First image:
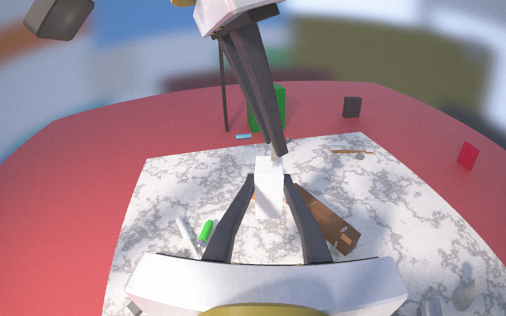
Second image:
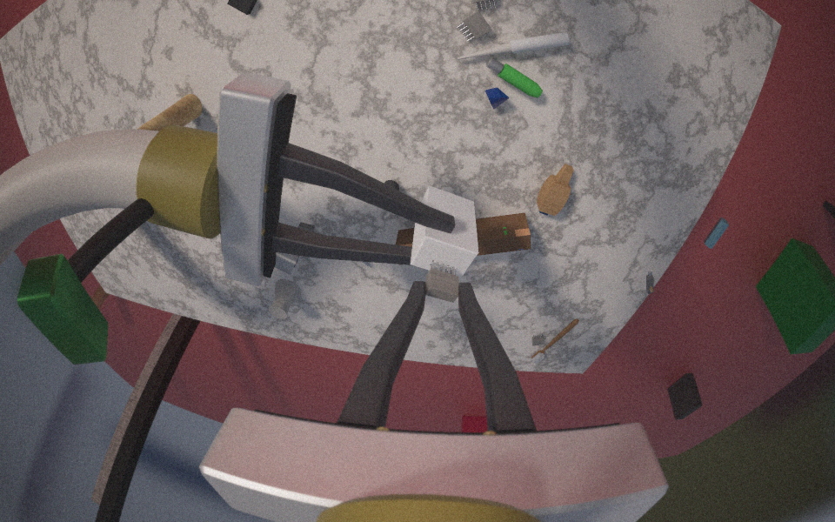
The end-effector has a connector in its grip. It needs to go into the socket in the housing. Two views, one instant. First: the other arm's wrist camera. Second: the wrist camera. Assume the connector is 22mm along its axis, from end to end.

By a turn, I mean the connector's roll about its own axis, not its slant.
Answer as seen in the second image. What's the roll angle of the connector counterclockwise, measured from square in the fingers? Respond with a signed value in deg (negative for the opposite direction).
-22
